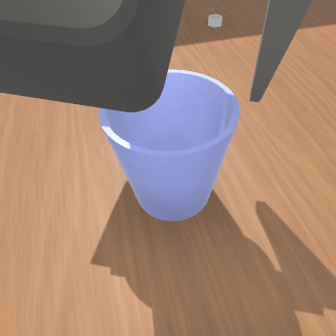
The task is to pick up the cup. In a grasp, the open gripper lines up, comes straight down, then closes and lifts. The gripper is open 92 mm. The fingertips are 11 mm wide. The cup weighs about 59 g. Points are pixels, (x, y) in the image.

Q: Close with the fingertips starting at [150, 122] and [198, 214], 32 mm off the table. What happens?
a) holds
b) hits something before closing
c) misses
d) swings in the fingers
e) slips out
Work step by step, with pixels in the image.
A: Way in: clear.
The fingers overlap it by 46 mm from their tips.
Width at the pads: 79 mm
Once gripped, the pads press on it head-on.
Weight: about 59 g
Center of mass: [171, 157], 2 mm horizontally from the middle of where it's gripped
The pads can hold that.
Answer: a
